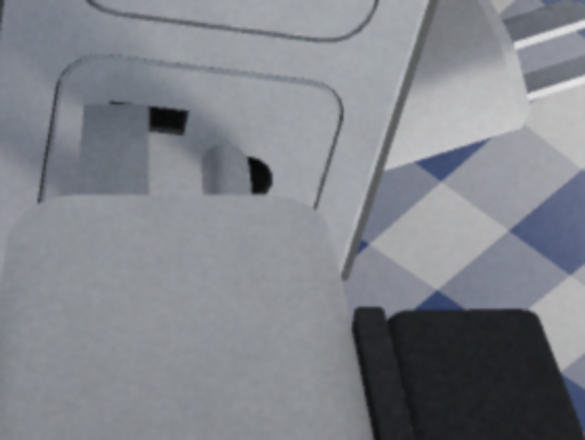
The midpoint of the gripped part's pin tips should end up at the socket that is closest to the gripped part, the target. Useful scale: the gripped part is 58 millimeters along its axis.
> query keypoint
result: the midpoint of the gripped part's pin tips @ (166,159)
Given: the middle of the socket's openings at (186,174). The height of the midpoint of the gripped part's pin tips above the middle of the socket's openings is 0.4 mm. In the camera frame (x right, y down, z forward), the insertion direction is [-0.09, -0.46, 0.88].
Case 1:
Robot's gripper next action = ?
Turn the gripped part 8 deg clockwise, as seen from its back end. Shift the gripped part 0.20 cm right and 0.23 cm farther from the camera. Then guide it straight in.
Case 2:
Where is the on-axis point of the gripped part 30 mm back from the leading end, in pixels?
(171,407)
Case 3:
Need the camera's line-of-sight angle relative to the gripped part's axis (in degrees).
39 deg
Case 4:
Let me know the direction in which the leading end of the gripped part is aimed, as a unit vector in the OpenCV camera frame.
[-0.08, -0.48, 0.88]
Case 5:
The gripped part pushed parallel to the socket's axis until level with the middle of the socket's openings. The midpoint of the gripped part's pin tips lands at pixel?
(166,157)
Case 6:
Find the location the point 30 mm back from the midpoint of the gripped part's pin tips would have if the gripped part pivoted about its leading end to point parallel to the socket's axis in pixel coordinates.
(176,402)
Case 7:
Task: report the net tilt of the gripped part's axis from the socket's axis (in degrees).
1 deg
